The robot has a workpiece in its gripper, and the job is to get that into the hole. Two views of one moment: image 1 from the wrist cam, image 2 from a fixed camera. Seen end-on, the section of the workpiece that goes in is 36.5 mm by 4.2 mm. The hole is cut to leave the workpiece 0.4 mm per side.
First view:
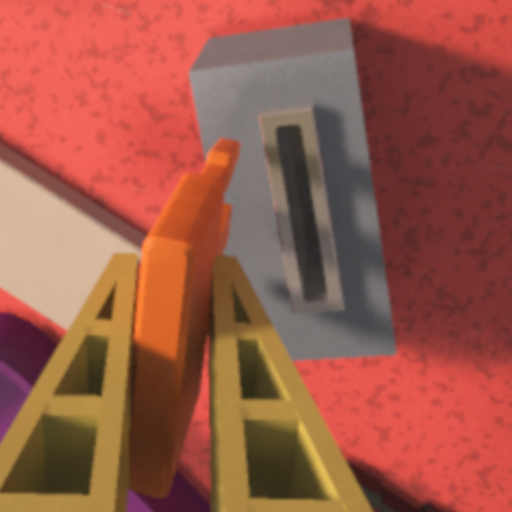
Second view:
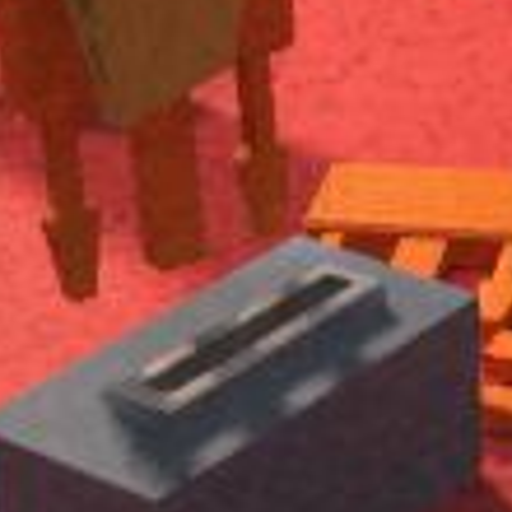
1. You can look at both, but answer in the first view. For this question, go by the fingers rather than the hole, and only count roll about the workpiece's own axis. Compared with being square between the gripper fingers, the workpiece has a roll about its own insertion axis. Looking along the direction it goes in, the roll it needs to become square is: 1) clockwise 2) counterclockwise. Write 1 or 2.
2

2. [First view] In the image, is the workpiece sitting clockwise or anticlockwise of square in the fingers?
clockwise

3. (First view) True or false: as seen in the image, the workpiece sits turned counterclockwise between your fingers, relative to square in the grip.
False

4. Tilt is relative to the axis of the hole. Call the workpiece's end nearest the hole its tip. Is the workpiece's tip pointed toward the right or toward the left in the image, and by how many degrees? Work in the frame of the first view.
Toward the right, 3.4°

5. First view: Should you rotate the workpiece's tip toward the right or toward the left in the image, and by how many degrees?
Toward the left, 3.4°

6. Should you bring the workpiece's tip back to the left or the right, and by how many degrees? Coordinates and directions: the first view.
The left, 3.4°

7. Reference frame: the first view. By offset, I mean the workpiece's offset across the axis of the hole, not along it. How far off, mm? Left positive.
15.4 mm

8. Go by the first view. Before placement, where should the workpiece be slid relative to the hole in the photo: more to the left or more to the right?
It should be slid more to the right.

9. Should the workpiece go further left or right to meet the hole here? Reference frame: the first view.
right

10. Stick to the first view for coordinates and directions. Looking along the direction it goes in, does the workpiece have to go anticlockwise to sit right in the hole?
Yes

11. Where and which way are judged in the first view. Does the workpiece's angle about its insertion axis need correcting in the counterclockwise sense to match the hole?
Yes.

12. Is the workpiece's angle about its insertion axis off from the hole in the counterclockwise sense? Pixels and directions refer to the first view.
No.
